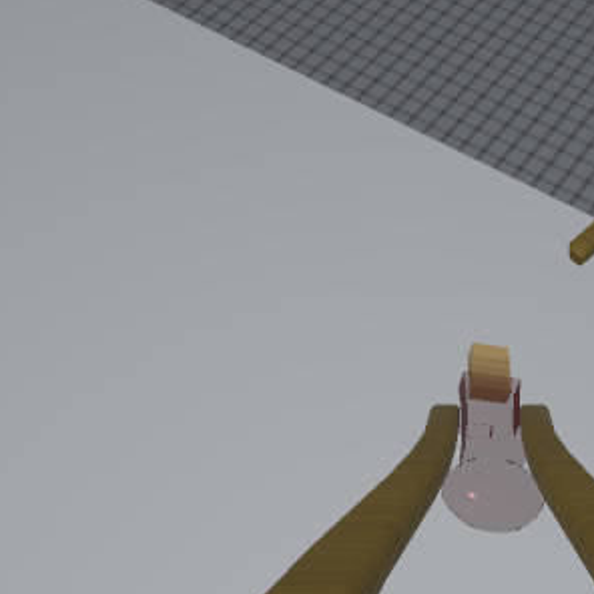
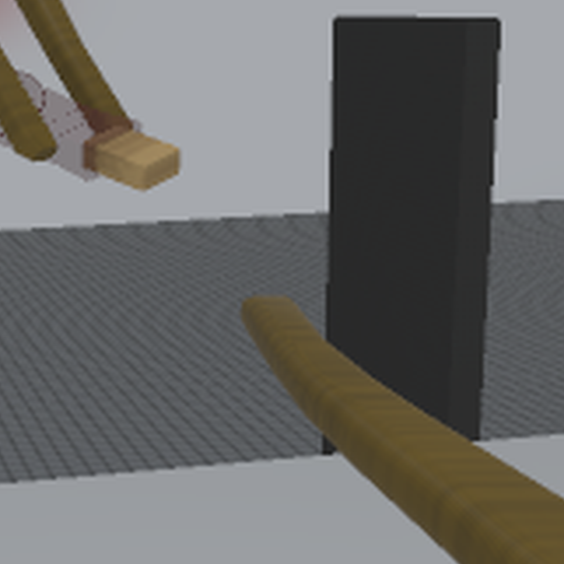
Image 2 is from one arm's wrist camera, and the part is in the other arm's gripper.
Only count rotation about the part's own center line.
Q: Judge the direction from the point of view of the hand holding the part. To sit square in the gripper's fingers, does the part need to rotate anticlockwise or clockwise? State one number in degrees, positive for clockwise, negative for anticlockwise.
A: -13.8
